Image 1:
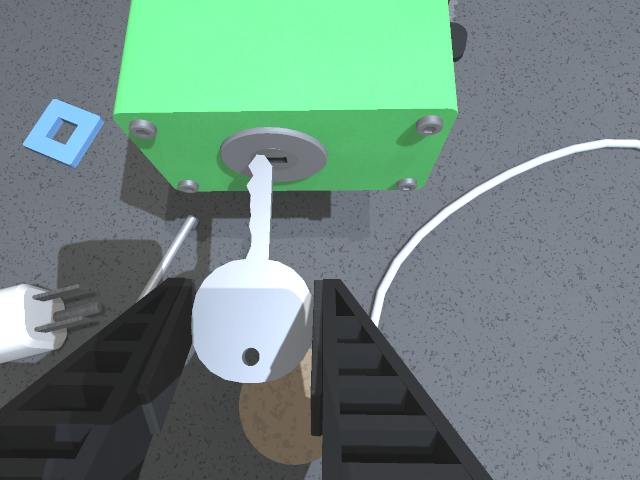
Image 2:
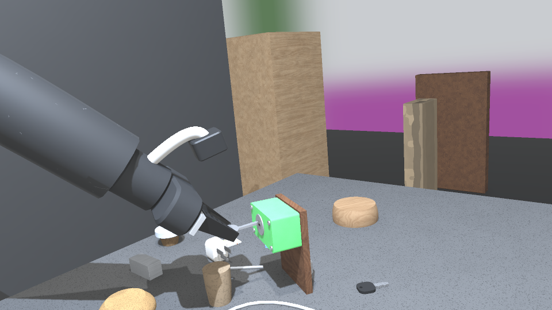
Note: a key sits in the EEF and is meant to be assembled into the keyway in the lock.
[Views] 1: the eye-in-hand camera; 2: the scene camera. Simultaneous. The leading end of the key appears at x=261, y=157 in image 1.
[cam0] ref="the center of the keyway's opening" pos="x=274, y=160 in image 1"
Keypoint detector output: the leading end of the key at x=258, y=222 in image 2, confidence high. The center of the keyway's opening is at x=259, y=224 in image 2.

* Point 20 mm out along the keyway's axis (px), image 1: x=271, y=234
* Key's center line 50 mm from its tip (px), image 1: x=251, y=362
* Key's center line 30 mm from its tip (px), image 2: x=235, y=228
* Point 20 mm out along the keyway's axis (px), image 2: x=244, y=228
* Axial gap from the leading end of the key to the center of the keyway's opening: 0 mm
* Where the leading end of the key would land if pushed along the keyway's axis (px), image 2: x=258, y=222
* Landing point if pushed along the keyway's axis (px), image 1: x=261, y=156
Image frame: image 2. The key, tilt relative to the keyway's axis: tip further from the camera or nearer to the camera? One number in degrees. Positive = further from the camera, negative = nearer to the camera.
-2
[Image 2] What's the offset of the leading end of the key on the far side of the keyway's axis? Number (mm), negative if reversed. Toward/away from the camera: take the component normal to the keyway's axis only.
+2
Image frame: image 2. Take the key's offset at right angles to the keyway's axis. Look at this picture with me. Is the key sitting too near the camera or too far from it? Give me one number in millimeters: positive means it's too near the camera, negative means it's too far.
-2 mm
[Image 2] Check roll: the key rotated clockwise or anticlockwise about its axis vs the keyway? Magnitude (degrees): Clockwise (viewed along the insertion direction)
Clockwise, 2°
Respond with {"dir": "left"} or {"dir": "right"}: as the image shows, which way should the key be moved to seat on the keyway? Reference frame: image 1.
{"dir": "right"}
